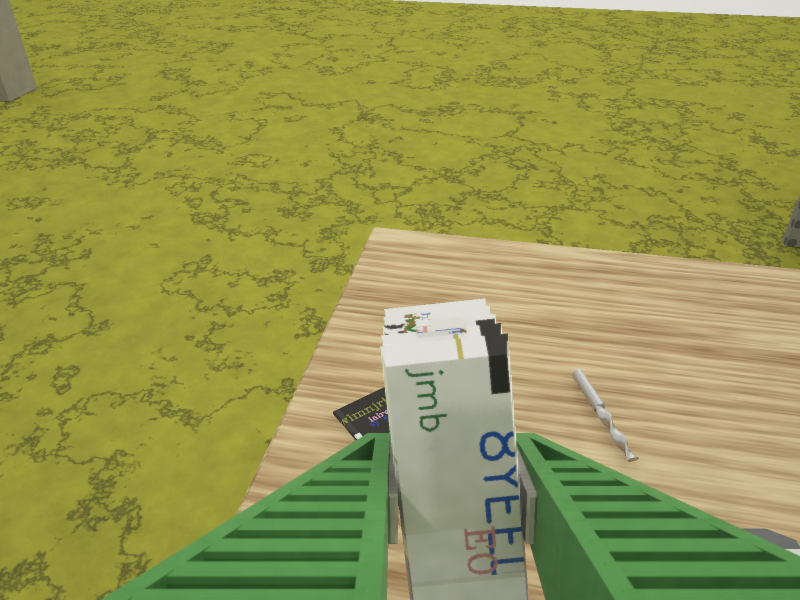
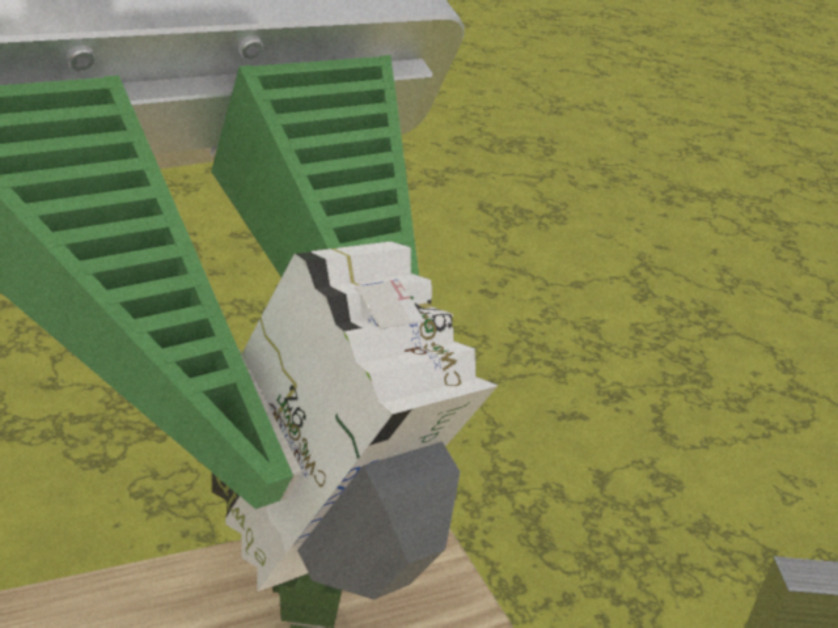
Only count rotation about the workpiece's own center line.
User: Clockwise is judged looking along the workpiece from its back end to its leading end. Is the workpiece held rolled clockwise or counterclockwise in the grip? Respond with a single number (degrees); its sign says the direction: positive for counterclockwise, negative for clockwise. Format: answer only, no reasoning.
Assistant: 6.2

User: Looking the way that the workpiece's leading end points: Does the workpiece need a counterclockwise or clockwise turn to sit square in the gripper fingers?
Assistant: clockwise

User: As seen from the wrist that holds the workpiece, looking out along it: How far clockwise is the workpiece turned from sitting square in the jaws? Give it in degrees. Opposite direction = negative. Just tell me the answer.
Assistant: -6.2
